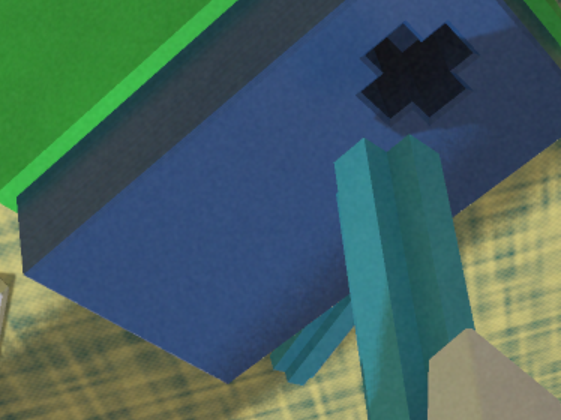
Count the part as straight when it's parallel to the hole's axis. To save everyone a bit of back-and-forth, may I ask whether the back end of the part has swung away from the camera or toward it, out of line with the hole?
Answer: Away
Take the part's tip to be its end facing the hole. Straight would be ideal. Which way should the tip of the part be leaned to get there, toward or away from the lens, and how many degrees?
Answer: Away from the lens, 3°
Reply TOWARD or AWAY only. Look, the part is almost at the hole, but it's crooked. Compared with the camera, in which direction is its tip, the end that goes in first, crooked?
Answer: TOWARD
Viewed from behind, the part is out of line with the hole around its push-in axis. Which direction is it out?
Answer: Counterclockwise
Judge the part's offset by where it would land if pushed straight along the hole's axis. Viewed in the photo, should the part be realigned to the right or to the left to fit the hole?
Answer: Right
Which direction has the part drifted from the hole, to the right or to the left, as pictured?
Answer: It has drifted to the left.
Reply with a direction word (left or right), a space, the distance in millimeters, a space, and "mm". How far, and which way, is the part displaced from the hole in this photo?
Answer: left 9 mm
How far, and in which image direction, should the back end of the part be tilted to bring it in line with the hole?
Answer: 8° to the right
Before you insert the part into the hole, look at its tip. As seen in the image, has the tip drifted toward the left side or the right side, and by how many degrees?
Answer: The right side, 8 degrees
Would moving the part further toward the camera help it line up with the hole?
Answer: Yes
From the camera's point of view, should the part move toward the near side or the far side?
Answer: Toward the near side.
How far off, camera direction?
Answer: 2 mm too far from the camera.
